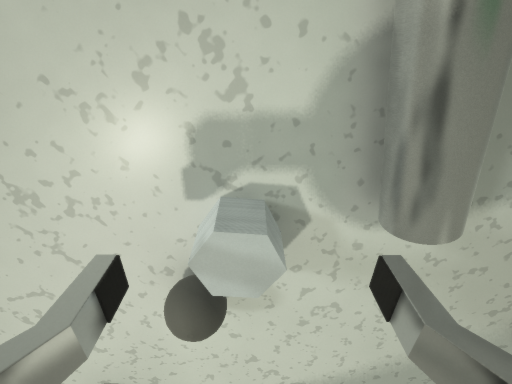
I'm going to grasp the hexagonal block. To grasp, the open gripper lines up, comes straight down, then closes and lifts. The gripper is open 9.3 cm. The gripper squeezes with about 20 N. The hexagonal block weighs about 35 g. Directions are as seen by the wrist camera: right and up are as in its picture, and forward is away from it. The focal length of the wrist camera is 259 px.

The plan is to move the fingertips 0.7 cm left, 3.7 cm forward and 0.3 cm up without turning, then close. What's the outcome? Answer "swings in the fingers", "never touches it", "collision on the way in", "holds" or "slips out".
holds

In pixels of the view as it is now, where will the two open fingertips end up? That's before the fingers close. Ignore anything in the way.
(147, 242) and (327, 243)

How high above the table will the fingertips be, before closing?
1.1 cm

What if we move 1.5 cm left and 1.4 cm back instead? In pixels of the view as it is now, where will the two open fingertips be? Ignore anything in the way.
(52, 285) and (345, 285)

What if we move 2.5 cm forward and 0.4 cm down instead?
(151, 263) and (349, 263)

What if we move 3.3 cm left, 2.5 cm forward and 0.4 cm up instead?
(80, 245) and (278, 246)
